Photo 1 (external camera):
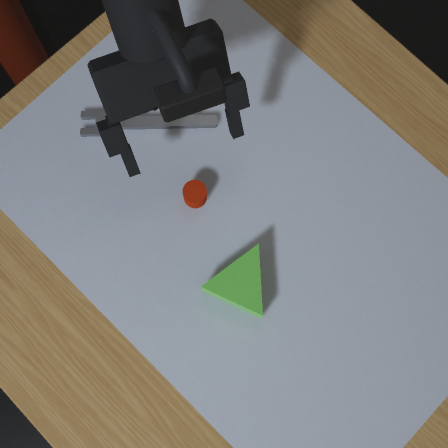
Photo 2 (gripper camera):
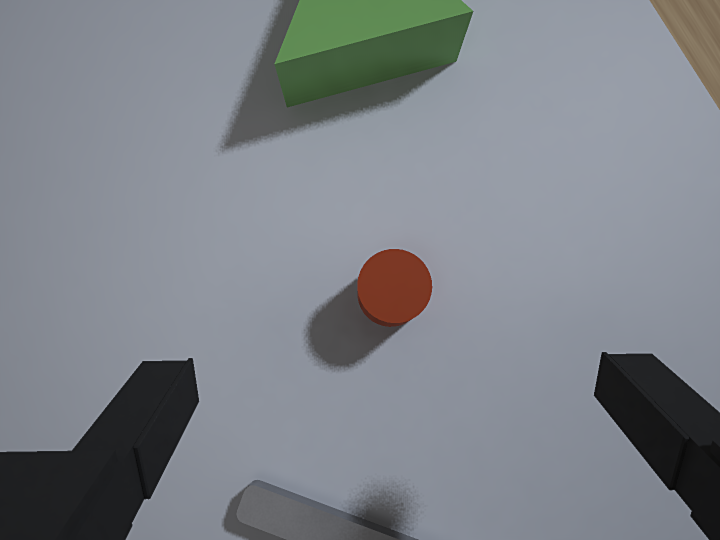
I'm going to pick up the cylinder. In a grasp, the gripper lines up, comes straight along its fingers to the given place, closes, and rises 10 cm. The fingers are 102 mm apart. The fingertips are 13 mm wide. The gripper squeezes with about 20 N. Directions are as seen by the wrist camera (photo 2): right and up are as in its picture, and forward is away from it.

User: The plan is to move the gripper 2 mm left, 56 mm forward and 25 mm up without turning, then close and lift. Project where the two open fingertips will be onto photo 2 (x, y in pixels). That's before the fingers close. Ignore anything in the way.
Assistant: [243, 277] and [517, 274]

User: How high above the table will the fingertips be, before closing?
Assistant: 14 mm

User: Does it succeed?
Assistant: Yes

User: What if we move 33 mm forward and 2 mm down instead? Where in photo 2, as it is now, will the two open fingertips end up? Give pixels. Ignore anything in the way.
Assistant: [231, 363] and [546, 359]

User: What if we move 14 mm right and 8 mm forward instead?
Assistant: [259, 373] and [636, 367]
